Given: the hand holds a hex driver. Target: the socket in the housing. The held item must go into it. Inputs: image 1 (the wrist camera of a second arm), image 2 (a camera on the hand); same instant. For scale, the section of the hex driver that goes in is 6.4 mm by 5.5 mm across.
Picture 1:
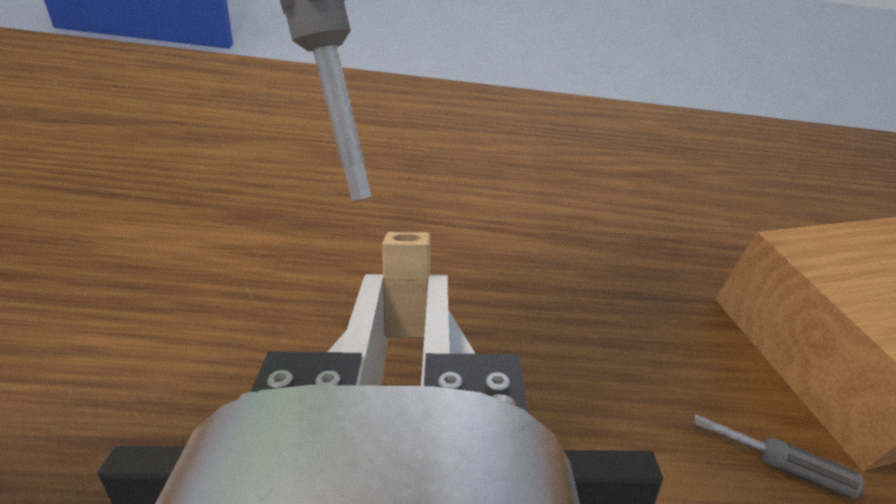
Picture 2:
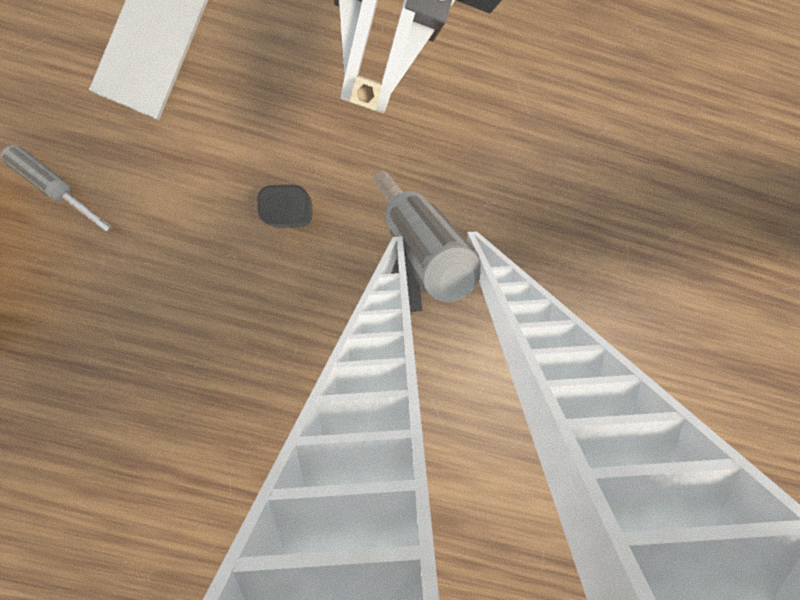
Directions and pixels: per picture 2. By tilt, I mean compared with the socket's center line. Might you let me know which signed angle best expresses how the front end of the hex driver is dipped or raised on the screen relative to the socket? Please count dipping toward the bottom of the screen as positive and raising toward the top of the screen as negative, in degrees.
-4°
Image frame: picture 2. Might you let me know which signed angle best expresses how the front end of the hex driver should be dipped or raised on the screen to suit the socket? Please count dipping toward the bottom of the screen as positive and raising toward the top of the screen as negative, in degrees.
+4°
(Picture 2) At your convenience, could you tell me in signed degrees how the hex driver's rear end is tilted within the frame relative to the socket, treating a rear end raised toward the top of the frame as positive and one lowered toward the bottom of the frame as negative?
-4°
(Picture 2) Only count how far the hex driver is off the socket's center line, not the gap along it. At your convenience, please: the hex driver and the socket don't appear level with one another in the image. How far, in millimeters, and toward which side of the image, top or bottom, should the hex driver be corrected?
Toward the top, 32 mm
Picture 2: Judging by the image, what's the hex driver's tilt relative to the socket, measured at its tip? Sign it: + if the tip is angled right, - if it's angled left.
-11°
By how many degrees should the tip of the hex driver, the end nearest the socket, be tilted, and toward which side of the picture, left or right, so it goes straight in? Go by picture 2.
11° to the right
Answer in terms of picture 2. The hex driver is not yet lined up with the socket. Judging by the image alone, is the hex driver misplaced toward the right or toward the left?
Toward the right
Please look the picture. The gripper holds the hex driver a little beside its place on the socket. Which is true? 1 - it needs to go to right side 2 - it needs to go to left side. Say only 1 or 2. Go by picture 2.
2
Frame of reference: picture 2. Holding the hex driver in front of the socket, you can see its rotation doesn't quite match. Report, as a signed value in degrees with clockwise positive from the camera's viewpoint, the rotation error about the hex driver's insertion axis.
+18 degrees
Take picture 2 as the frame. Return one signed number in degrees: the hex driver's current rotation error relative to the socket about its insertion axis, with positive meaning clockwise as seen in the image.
18
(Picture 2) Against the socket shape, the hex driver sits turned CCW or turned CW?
CW
